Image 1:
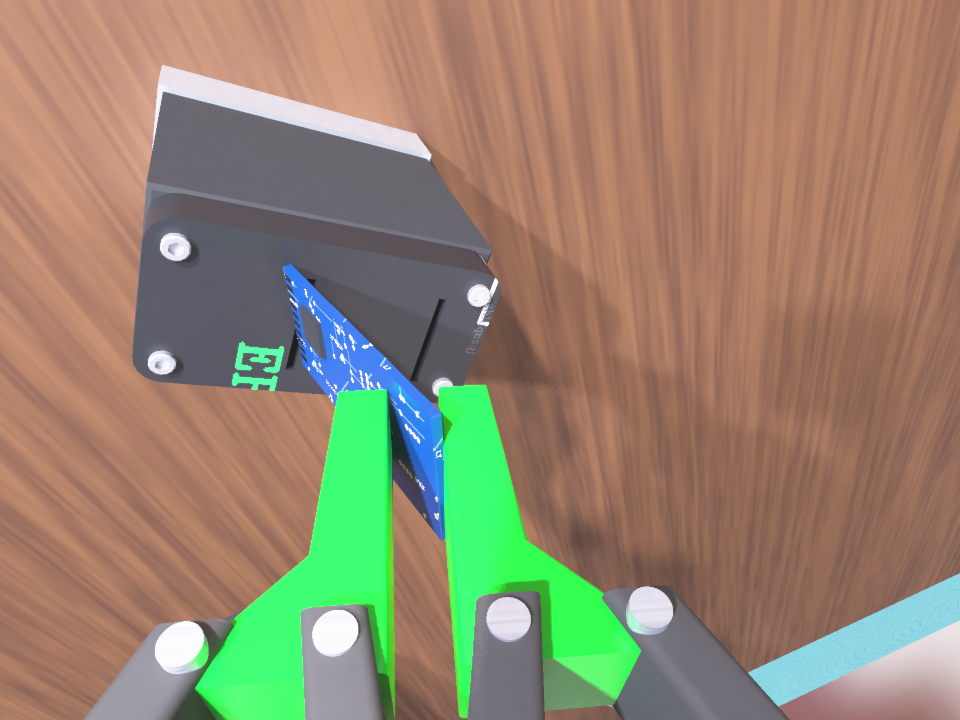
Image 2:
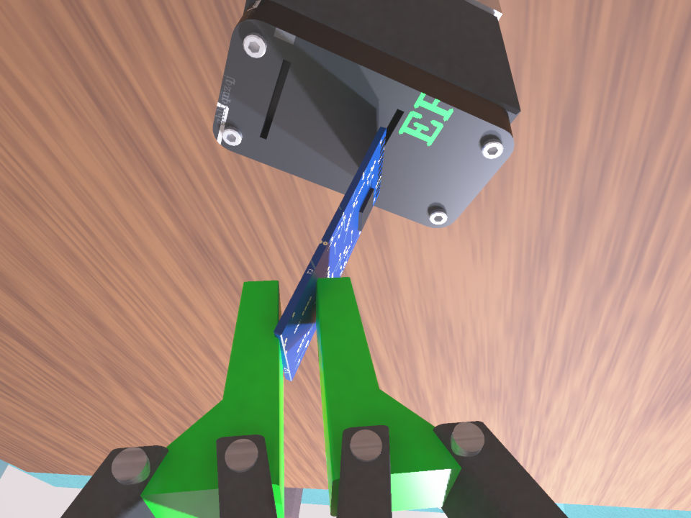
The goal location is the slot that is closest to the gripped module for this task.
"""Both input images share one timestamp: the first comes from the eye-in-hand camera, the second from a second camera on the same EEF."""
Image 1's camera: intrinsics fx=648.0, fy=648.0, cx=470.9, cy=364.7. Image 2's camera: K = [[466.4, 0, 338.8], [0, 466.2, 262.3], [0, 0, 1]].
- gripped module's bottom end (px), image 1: [296, 316]
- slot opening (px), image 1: [300, 326]
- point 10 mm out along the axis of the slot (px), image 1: [305, 353]
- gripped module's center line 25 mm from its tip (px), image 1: [344, 370]
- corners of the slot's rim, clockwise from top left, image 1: [307, 278], [316, 279], [294, 370], [285, 369]
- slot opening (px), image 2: [380, 146]
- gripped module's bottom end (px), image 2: [380, 161]
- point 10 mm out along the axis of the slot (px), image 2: [378, 170]
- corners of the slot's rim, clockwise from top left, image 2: [397, 108], [404, 111], [366, 179], [359, 176]
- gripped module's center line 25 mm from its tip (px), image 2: [346, 230]
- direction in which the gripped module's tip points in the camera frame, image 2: [0.36, -0.77, 0.53]
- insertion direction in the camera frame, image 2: [0.12, -0.75, 0.65]
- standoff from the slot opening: 0.0015 m
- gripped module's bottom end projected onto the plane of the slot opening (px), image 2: [380, 158]
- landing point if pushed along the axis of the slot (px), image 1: [296, 312]
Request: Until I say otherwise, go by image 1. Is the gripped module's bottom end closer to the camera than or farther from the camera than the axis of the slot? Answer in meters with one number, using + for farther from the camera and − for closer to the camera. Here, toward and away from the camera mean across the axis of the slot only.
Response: -0.0036
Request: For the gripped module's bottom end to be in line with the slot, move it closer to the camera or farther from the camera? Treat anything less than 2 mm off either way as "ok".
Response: farther
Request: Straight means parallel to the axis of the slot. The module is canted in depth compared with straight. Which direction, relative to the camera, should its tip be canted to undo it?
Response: Toward the camera
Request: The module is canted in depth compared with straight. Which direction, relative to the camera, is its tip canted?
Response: Away from the camera
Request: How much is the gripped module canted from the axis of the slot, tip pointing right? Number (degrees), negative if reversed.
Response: -14
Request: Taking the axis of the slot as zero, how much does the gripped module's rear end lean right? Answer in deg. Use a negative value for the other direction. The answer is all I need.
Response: 14
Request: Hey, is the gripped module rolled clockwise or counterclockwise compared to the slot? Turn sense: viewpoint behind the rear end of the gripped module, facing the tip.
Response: counterclockwise
